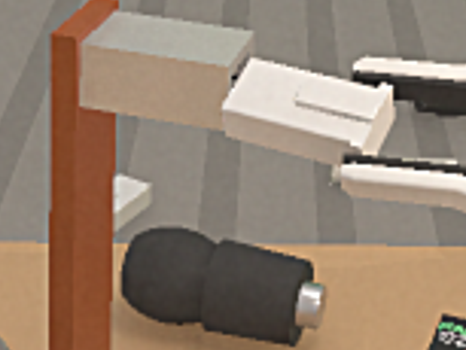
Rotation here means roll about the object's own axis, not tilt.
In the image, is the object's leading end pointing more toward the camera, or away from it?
Away

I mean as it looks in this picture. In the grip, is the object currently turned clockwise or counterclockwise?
Clockwise
